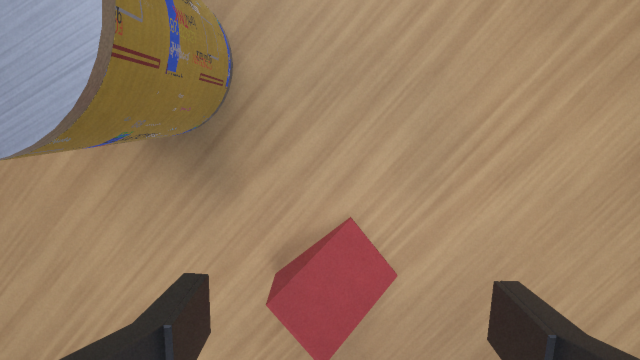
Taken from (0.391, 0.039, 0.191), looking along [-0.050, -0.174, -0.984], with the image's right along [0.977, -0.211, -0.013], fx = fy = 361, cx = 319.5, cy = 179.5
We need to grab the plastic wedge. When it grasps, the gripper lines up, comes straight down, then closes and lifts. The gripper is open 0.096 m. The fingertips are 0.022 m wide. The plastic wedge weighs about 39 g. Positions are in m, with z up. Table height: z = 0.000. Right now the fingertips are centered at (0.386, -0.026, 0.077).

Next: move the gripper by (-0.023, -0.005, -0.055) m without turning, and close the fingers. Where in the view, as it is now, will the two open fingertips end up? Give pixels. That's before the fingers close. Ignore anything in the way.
(203, 264) and (395, 269)

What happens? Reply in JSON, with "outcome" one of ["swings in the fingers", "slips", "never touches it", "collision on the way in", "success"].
{"outcome": "slips"}

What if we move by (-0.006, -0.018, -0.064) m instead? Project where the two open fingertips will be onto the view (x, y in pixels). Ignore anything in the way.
(246, 274) and (428, 278)

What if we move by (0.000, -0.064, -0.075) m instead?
(279, 335) and (445, 339)
